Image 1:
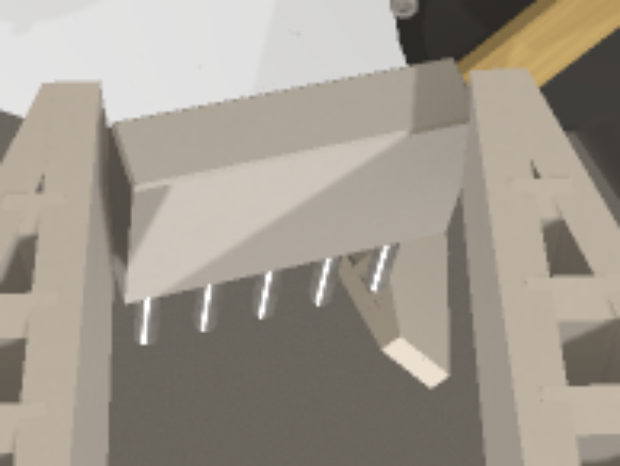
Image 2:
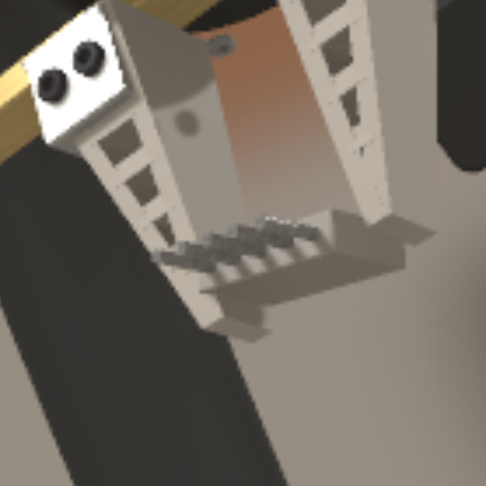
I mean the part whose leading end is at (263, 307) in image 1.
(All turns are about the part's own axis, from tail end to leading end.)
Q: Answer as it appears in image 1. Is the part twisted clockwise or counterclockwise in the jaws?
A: counterclockwise
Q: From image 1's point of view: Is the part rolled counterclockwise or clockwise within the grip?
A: counterclockwise
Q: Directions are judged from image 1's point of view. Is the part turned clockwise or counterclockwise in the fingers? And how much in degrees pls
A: counterclockwise, 17°
